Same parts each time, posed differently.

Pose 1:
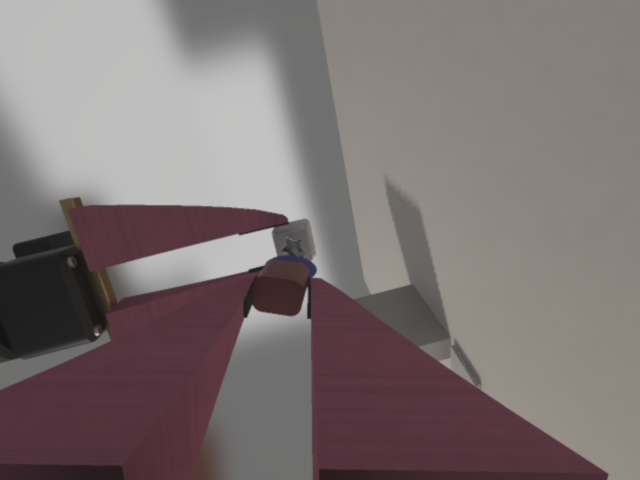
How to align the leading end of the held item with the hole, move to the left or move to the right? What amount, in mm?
Left, 2.0 mm

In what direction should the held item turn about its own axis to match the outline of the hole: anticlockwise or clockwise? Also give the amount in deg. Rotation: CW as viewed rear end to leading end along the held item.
Anticlockwise, 18.9°

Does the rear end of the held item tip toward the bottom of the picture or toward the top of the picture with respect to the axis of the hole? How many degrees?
Down, 1.2°
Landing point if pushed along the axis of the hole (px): (297, 251)
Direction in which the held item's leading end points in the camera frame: [0.10, -0.24, 0.97]

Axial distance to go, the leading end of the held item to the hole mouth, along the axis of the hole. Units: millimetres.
Unclear when looking along the axis: about 0 to 17 mm. A look from the side would help.

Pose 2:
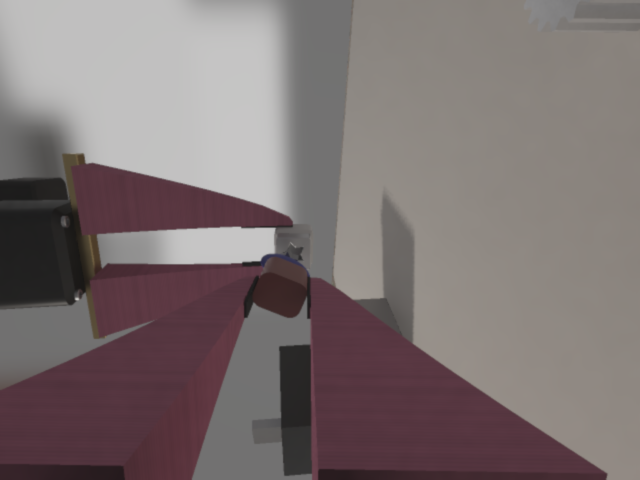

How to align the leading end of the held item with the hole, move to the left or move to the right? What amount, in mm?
Right, 2.6 mm

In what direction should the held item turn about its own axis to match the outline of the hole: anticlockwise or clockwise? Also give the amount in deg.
Anticlockwise, 21.7°

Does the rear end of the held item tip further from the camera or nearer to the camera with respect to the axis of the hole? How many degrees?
Nearer, 3.8°
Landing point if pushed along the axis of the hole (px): (288, 251)
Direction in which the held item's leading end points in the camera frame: [0.00, -0.22, 0.97]
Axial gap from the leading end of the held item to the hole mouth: 7.8 mm

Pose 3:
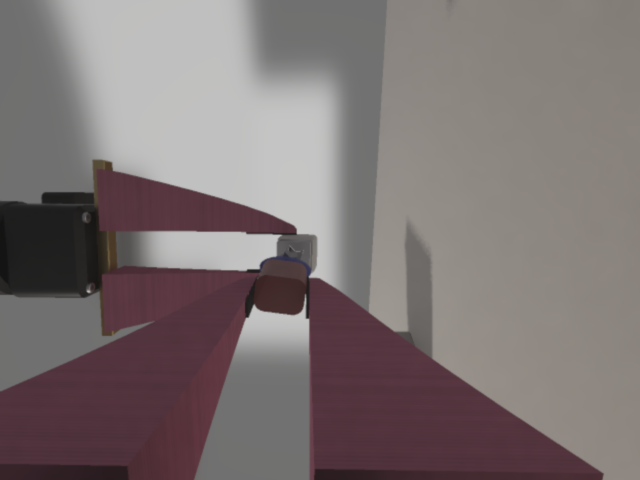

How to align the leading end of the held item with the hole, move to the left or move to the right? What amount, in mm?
Right, 1.2 mm

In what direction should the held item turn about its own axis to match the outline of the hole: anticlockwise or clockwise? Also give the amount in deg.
Anticlockwise, 6.8°

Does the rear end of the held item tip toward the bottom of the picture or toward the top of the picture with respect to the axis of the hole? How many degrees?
Down, 5.4°
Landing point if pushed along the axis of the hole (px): (290, 254)
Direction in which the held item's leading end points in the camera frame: [0.00, -0.22, 0.97]

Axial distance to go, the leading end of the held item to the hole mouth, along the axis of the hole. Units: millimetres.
Unclear when looking along the axis: about 0 to 18 mm. A look from the side would help.
